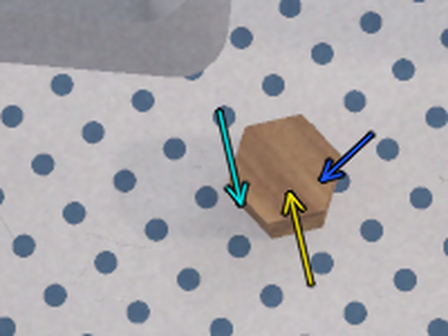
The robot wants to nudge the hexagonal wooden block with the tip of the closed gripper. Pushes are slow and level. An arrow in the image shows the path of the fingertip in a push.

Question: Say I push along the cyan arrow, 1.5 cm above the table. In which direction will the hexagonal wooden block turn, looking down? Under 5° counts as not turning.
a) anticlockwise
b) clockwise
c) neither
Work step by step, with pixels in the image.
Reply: The push goes from (219, 111) to (240, 203).
In the image, it goes mostly down.
The center of mass is at (286, 179).
The push's line passes left of the center of mass.
Pushing down, left of the center of mass, turns it counterclockwise.
Answer: a
